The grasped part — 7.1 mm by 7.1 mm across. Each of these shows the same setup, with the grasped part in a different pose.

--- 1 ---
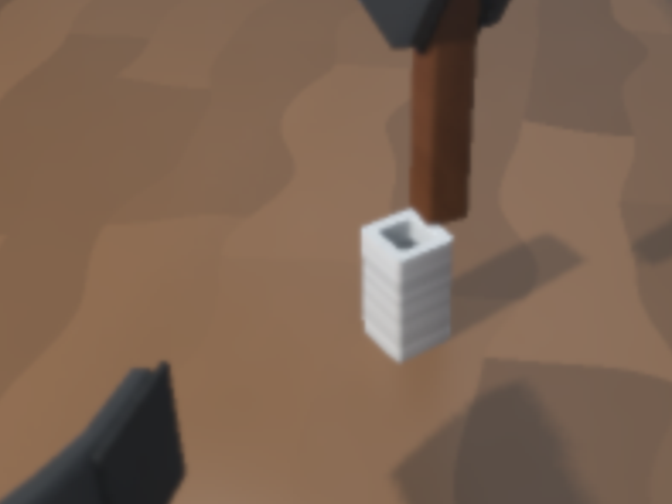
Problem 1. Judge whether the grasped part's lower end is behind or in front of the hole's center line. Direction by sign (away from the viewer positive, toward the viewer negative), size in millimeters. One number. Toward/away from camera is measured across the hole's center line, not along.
-11.9
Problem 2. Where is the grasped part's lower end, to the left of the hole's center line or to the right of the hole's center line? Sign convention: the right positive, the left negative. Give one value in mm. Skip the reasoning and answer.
5.0
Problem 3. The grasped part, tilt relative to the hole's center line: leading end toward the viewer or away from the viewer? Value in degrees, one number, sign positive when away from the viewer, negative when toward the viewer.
0

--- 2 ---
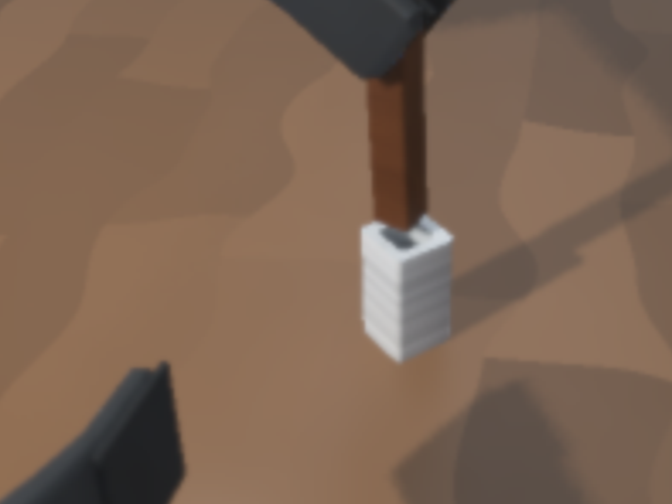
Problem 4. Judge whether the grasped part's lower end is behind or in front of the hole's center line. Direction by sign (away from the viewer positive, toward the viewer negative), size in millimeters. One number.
1.3
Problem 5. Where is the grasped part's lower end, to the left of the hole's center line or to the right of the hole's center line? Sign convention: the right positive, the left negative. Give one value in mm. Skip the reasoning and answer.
-1.0
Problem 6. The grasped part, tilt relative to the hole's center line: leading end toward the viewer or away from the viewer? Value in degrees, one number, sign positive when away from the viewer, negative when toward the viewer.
2

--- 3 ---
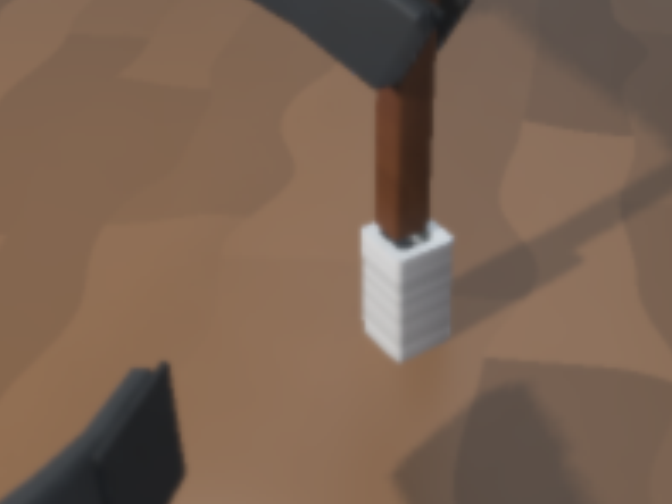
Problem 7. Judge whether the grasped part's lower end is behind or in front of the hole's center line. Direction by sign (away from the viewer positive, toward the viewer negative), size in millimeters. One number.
1.3
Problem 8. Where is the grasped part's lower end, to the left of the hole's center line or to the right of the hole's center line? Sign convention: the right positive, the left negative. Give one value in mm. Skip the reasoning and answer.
-0.9
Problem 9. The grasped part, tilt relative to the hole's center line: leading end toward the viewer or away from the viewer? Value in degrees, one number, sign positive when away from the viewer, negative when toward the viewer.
-2

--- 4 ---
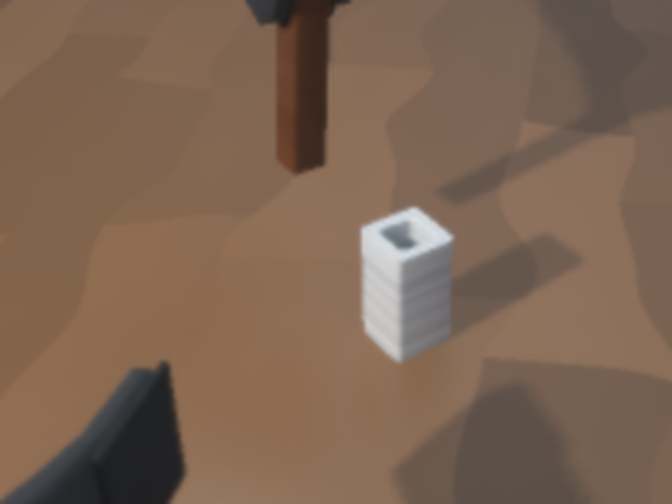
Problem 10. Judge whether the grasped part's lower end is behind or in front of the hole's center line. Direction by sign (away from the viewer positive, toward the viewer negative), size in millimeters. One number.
19.4
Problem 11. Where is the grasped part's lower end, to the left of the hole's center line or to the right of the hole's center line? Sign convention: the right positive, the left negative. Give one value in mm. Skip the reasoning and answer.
-18.3
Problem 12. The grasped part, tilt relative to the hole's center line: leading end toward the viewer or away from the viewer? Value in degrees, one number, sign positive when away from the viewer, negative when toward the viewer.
0

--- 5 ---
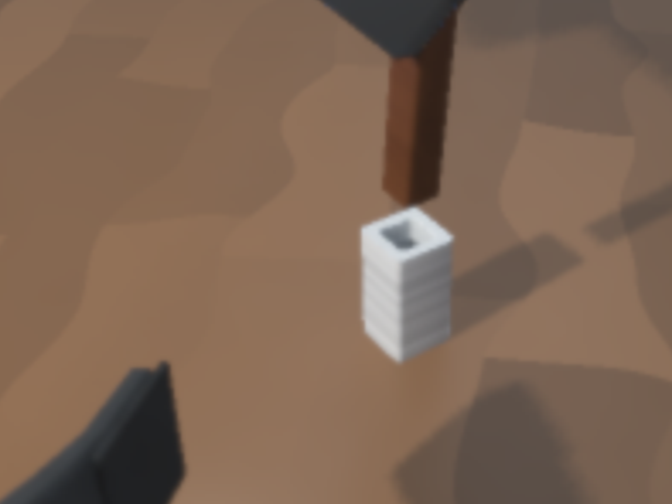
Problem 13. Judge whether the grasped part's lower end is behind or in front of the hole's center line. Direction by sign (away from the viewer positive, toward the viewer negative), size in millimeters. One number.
-2.2
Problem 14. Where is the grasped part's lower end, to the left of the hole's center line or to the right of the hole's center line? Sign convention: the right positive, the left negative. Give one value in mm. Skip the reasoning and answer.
0.5
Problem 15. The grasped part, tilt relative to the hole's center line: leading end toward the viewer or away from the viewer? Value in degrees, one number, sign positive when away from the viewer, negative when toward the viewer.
4

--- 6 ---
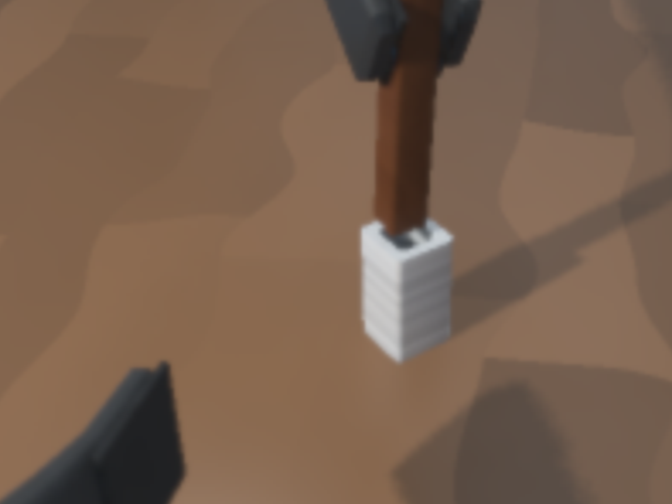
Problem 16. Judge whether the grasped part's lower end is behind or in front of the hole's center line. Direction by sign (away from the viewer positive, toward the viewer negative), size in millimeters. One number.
0.5
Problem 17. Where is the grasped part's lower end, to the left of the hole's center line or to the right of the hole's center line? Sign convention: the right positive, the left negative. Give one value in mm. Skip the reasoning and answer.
-1.2
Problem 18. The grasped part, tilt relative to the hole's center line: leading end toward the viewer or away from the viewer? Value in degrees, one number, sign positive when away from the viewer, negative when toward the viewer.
4
